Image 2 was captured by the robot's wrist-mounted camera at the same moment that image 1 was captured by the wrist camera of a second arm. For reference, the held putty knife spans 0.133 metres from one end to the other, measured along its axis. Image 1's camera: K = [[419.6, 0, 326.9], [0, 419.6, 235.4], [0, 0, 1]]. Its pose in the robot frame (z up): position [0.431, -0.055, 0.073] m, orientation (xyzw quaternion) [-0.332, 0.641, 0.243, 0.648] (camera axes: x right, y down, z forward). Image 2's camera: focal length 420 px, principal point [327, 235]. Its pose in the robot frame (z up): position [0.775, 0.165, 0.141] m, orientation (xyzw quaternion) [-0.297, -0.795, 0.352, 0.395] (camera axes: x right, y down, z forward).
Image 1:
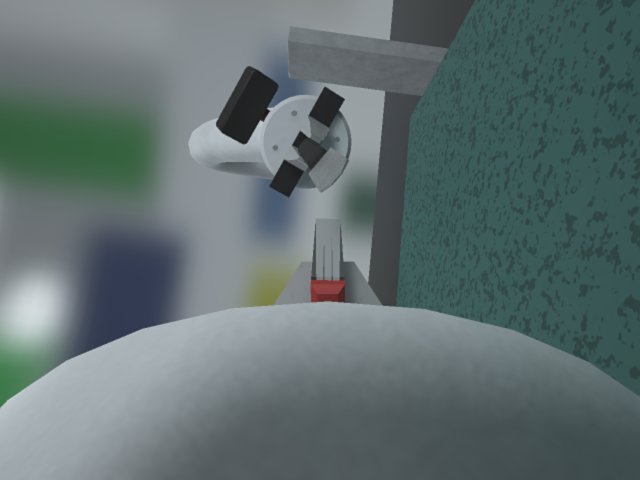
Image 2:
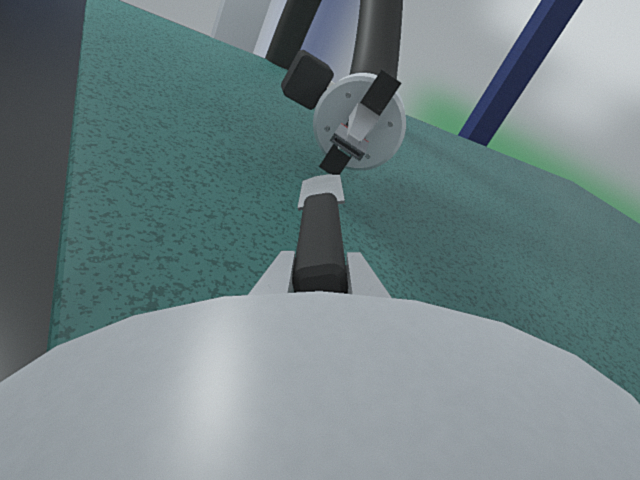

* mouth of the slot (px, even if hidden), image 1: [327, 257]
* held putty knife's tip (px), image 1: [336, 178]
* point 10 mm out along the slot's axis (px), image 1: [327, 244]
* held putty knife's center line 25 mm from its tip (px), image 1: [328, 170]
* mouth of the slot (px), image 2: [347, 147]
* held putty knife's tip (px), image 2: [321, 176]
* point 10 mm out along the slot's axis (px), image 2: [345, 150]
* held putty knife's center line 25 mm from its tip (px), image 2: [321, 187]
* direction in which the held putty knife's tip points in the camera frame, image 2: [-0.01, -0.35, 0.94]
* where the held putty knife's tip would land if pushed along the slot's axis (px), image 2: [337, 147]
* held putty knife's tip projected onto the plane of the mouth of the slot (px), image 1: [341, 241]
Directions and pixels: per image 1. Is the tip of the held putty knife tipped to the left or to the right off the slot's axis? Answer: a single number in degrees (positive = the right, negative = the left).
9
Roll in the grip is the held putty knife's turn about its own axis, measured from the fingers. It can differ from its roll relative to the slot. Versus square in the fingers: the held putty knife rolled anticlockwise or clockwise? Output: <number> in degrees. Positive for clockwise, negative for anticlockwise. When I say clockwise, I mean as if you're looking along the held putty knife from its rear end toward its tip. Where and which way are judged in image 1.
-11
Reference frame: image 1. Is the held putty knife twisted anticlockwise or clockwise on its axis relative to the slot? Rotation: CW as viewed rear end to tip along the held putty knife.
anticlockwise
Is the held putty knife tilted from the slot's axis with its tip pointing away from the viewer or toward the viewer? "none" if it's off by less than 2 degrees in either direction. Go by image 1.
toward
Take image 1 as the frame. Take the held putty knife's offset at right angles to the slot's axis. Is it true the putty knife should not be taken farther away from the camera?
No
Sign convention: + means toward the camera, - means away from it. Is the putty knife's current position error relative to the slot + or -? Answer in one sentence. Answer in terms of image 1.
The error is +.
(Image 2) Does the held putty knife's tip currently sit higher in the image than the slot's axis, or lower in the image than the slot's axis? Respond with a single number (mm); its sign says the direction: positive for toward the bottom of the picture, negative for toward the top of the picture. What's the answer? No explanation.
0
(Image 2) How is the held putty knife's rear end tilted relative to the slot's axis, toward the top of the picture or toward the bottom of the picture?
up
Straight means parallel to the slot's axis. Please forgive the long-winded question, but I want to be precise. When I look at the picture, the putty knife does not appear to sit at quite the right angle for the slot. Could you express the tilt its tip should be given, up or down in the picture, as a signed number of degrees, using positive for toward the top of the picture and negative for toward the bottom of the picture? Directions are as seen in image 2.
+4°
